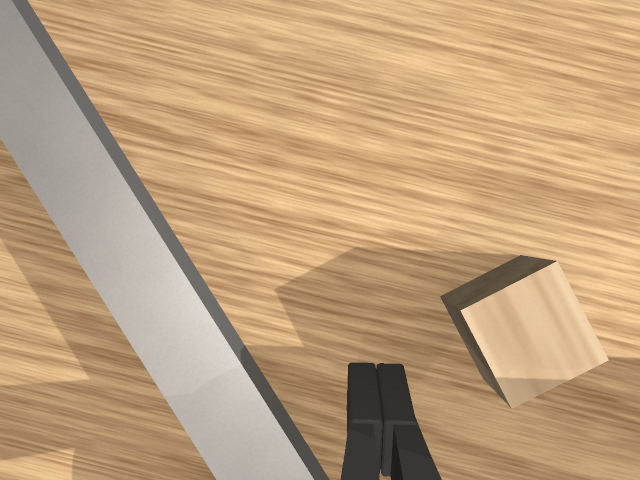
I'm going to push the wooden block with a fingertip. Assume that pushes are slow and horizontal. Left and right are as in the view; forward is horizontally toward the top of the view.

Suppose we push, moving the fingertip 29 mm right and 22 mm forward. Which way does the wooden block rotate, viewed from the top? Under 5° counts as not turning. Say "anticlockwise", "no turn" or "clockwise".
clockwise

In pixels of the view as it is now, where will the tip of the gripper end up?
(472, 315)

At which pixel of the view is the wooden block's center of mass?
(516, 325)
